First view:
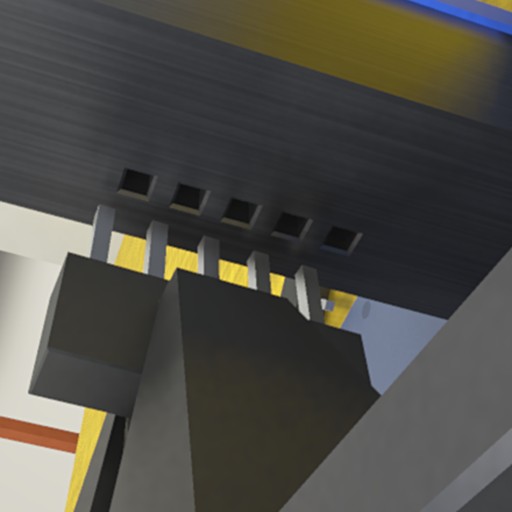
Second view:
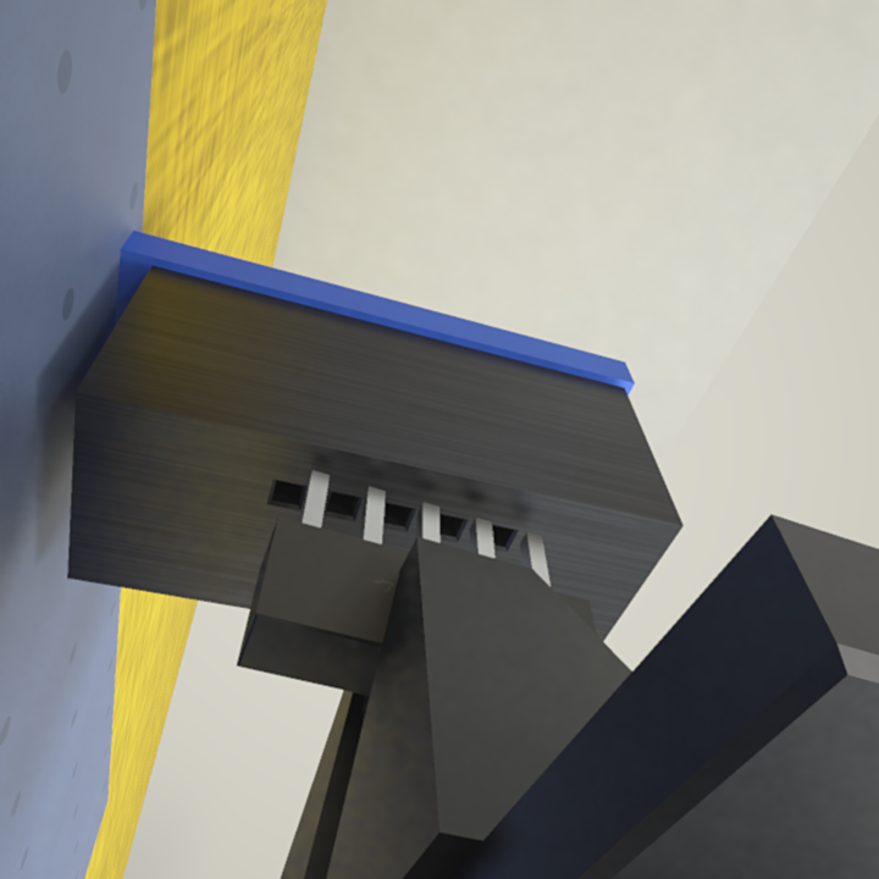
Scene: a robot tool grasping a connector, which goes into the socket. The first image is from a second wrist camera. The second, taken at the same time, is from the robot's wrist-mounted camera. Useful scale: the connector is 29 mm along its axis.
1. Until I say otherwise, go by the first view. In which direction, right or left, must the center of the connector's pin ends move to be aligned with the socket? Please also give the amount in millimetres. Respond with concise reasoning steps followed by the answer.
Leading end at [208, 243], socket at [241, 213]
Gap along the axis ≈ 2.7 mm
Pushed straight in, it lands at [209, 231]
Its miss has a component of 31.7 px left
Scale that way ≈ 6.69 px/mm
Offset = 31.7 / 6.69 = 4.7 mm
Answer: Right, 4.7 mm

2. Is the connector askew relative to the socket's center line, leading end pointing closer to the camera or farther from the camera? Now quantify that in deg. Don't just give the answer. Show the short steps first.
Leading end at [208, 243]
10 mm back along its center line: [208, 293]
If it were straight, that would be at [206, 292]
The difference has a component of 1.1 px farther from the camera
At about 5.13 px/mm, that's 1.1 / 5.13 = 0.2 mm
Its rear end leans asin(0.2 / 10) = 1° that way, so its leading end points closer to the camera
Answer: Closer, 1°

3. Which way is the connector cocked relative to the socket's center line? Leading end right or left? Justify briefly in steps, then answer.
Leading end at [208, 243]
10 mm back along its center line: [208, 293]
If it were straight, that would be at [206, 292]
The difference has a component of 2.1 px right
At about 7.28 px/mm, that's 2.1 / 7.28 = 0.3 mm
Its rear end leans asin(0.3 / 10) = 2° that way, so its leading end points left
Answer: Left

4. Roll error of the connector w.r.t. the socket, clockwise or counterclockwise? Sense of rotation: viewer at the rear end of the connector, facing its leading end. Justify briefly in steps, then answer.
Across its leading end, its midline runs from [97, 210] to [312, 274]
Matched to the socket, that would run from [95, 215] to [315, 269]
So it's rolled about 4° clockwise
Answer: Clockwise

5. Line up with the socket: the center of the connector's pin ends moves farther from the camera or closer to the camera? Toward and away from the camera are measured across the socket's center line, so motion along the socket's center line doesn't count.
Closer

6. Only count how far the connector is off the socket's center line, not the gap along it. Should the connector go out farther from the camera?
No
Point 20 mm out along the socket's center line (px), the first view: [241, 315]
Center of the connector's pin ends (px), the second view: [428, 510]
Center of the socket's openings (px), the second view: [395, 517]
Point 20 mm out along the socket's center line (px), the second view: [395, 626]
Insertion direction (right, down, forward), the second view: [-0.04, -0.60, 0.80]
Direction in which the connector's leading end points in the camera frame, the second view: [-0.01, -0.59, 0.81]
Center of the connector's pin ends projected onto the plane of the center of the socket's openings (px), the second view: [427, 497]
